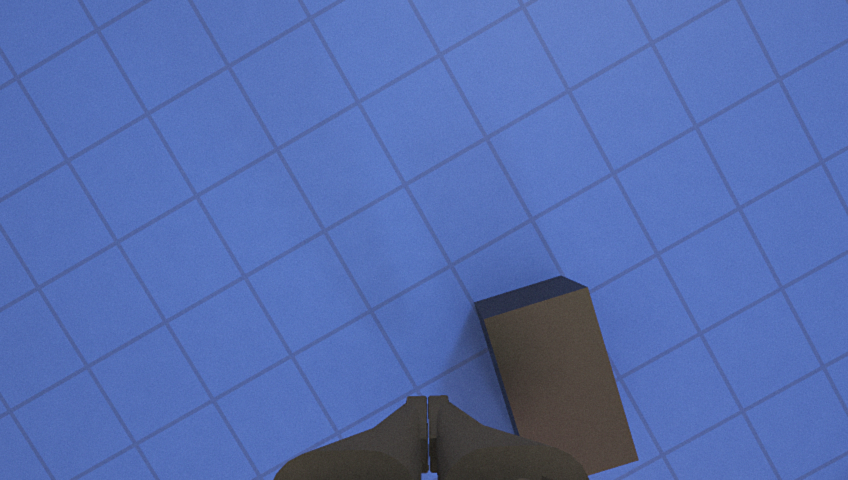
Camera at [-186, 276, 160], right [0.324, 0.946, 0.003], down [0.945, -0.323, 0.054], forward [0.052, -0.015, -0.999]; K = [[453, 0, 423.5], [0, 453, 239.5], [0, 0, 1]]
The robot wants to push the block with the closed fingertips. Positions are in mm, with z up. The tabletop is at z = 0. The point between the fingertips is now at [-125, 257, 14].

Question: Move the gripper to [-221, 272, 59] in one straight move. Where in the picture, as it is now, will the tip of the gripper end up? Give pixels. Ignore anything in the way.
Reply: [352, 69]

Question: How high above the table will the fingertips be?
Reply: 59 mm

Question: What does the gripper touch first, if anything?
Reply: Nothing

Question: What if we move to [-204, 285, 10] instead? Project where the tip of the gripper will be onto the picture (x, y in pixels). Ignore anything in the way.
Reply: [429, 156]

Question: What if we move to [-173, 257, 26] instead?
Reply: [376, 279]
